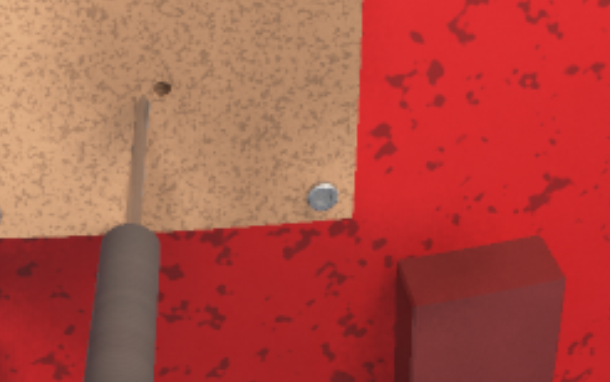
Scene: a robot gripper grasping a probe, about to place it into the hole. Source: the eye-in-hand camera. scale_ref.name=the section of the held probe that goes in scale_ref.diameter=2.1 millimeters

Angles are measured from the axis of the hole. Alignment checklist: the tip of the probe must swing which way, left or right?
left

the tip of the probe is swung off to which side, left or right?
right

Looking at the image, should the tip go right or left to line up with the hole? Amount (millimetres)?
2.9 mm right

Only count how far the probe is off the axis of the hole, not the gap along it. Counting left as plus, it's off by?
2.9 mm
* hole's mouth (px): (161, 89)
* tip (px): (143, 95)
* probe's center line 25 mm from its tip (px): (136, 180)
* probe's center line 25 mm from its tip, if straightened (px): (150, 180)
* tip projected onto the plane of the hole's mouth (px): (143, 91)
